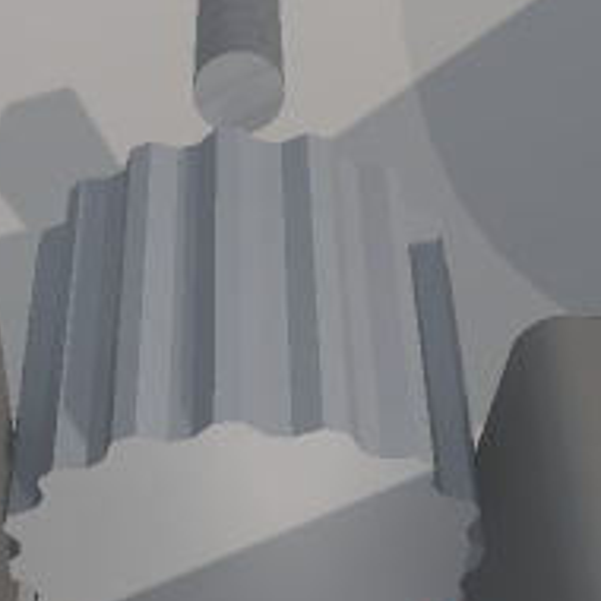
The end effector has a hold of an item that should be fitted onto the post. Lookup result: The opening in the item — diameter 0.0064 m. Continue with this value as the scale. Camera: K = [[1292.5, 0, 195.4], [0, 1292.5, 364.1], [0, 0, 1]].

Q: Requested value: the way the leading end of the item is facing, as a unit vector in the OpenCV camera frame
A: [0.02, -0.78, 0.62]
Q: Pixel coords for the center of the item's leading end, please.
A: (241, 283)
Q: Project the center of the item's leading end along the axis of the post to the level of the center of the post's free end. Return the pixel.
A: (239, 93)
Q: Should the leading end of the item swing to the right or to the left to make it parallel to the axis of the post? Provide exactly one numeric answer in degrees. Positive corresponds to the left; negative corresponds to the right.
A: -0.1
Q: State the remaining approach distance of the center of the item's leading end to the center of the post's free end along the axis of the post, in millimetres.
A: 21.1 mm
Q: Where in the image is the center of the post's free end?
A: (238, 93)
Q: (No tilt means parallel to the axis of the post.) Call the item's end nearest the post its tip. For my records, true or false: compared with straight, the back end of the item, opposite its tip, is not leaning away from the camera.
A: False
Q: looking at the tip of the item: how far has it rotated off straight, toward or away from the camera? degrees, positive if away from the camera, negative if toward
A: -11.3°
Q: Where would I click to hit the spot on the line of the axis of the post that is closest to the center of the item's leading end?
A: (239, 283)
